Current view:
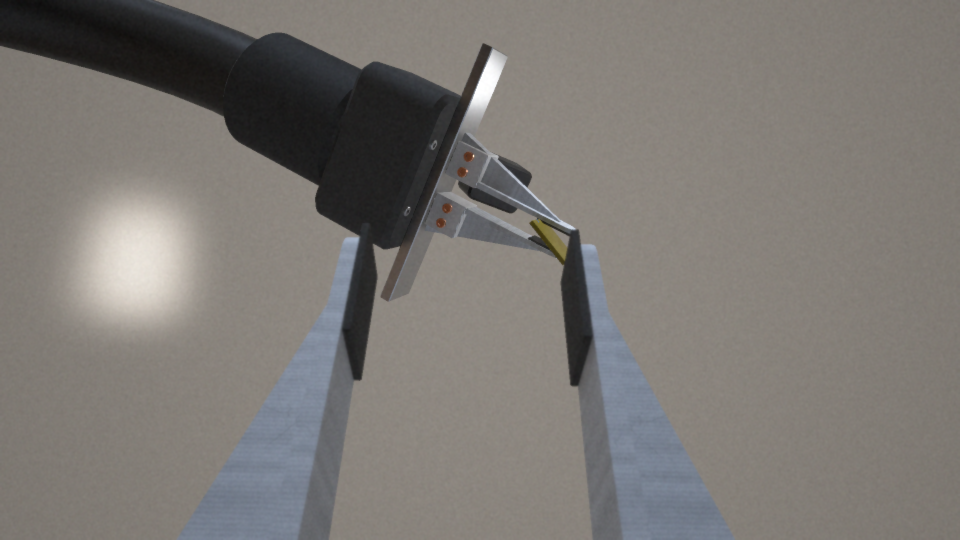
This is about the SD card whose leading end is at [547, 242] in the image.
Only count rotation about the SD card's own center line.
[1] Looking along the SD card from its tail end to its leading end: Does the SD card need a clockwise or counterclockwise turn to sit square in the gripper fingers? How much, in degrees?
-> 25.1° clockwise
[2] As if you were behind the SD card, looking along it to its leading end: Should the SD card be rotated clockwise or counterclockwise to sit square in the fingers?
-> Clockwise
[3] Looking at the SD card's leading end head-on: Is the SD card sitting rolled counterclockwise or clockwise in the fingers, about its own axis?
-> Clockwise
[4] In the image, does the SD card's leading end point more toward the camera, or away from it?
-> Toward
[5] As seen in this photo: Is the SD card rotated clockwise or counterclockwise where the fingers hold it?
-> Clockwise
